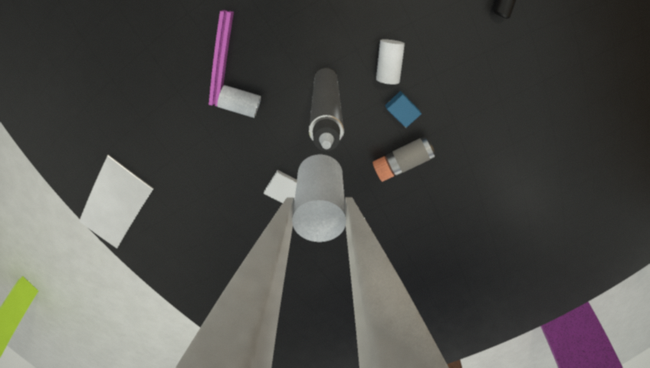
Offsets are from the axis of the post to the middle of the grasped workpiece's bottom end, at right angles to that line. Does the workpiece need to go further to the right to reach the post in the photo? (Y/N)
Y
